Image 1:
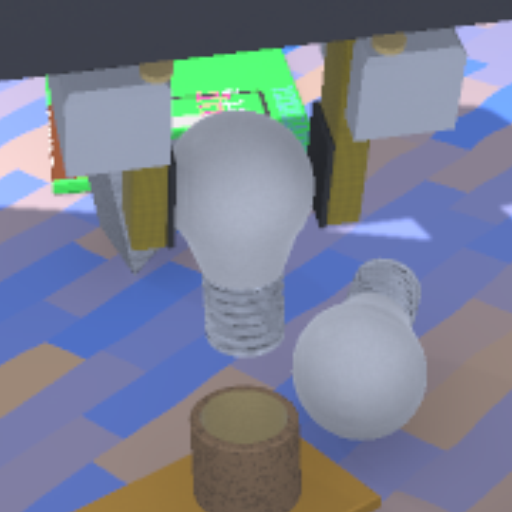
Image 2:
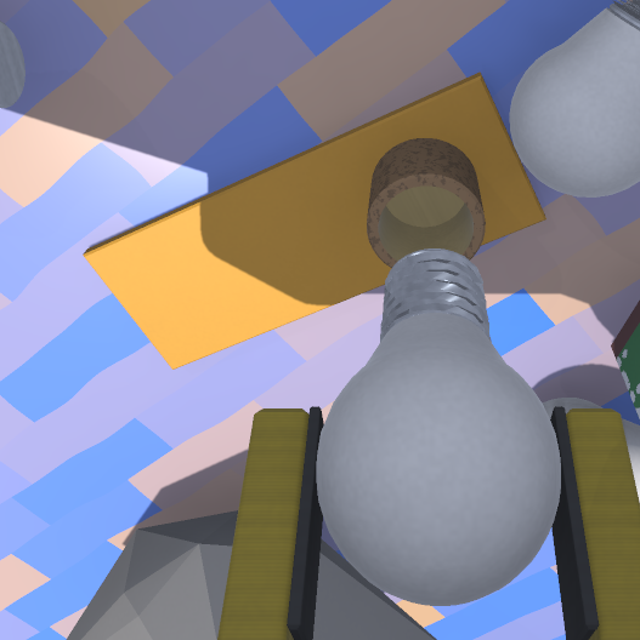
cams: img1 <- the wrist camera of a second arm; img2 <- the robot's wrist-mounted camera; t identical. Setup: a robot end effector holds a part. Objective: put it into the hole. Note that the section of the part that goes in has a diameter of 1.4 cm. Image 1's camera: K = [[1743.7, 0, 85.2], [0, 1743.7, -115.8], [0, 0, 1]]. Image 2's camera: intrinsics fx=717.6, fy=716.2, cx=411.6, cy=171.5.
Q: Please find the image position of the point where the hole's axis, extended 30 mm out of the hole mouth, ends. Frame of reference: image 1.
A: [237, 264]
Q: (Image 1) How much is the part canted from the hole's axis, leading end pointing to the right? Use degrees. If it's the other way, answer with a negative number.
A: 0
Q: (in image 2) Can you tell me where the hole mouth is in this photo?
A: [426, 228]
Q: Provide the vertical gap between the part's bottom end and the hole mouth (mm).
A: 16 mm
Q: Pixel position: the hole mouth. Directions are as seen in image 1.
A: [244, 416]
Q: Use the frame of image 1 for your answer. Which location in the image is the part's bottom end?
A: [245, 334]
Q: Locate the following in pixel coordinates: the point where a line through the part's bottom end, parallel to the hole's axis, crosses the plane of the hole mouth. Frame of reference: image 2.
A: [431, 228]
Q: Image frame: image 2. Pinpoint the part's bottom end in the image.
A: [434, 287]
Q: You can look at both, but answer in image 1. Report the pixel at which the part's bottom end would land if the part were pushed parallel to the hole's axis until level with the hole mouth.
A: [248, 415]
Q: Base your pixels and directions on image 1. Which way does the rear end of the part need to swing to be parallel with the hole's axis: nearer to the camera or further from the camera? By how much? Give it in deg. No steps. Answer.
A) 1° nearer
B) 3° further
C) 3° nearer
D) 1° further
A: B
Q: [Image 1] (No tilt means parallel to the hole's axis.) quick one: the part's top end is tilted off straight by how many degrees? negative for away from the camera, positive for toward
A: +3°
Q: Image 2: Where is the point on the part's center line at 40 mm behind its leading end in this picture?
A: [439, 562]
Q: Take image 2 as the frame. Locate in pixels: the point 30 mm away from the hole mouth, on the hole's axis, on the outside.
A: [430, 351]
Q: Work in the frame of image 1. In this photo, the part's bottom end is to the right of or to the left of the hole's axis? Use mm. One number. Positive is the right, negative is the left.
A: 1
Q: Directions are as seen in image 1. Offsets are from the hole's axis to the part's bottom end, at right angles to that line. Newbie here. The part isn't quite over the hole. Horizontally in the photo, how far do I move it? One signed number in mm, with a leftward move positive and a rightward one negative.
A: +1 mm
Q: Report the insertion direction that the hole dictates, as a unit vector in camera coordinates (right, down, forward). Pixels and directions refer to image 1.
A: [0.07, 0.95, 0.32]
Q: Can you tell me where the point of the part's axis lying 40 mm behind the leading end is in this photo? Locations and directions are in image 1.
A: [236, 129]
